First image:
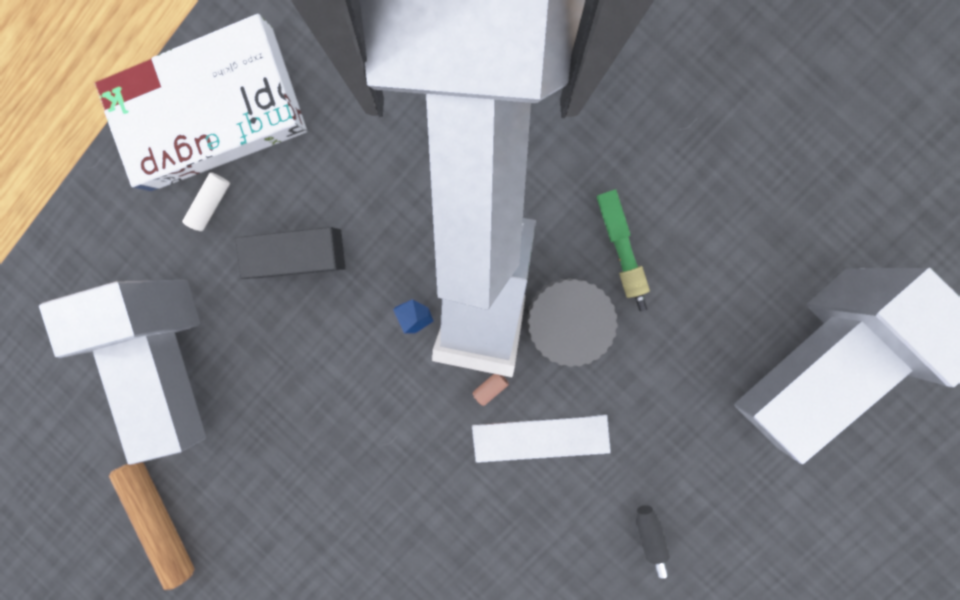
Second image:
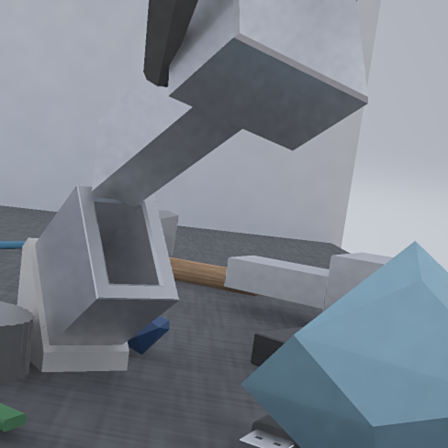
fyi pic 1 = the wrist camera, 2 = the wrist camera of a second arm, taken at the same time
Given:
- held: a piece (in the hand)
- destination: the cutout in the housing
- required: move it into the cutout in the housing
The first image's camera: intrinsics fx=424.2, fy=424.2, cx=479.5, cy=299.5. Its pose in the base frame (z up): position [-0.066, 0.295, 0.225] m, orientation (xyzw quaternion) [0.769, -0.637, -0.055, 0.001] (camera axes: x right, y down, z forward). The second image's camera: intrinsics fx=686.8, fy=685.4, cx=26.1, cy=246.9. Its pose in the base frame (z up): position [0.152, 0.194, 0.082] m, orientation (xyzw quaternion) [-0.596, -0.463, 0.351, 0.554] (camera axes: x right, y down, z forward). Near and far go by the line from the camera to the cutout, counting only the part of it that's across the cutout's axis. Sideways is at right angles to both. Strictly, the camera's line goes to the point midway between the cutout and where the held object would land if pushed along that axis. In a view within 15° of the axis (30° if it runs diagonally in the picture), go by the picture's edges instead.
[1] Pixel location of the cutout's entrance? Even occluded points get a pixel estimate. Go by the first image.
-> (494, 240)
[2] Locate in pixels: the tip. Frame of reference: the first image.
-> (481, 281)
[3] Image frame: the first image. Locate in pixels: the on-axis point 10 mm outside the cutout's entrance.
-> (497, 218)
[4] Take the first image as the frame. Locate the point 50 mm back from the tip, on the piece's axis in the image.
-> (483, 128)
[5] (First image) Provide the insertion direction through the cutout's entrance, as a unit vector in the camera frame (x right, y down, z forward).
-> [-0.10, 0.74, 0.66]
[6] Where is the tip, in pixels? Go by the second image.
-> (115, 163)
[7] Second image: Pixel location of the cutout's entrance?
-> (127, 241)
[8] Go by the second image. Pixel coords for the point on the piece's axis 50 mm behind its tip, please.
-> (204, 87)
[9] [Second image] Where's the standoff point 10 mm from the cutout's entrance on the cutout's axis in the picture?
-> (140, 227)
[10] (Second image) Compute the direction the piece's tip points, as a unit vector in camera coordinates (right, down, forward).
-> [-0.43, 0.35, 0.83]
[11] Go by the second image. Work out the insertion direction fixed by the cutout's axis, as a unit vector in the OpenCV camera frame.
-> [-0.32, 0.46, 0.83]
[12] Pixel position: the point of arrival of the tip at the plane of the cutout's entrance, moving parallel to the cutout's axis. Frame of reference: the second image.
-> (112, 167)
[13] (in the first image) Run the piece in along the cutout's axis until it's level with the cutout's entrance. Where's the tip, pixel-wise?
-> (480, 286)
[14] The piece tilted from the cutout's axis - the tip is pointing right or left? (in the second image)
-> left
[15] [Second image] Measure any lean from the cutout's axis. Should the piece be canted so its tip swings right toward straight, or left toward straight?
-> Right
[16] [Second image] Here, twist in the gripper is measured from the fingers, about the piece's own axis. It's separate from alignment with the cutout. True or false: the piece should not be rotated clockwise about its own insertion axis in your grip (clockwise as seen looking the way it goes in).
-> True
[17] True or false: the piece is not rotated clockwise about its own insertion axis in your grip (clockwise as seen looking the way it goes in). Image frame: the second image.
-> False
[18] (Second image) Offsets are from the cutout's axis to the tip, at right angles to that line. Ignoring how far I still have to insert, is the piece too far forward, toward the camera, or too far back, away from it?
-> It's too far back.
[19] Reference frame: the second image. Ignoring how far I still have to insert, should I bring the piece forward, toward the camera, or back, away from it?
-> I should bring it forward.
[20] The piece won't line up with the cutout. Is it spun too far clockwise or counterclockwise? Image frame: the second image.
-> It's spun 13° too far clockwise.
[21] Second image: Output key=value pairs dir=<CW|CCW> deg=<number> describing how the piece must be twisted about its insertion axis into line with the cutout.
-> dir=CCW deg=13
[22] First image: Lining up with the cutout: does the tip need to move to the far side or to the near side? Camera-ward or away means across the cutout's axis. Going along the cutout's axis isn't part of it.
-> far side
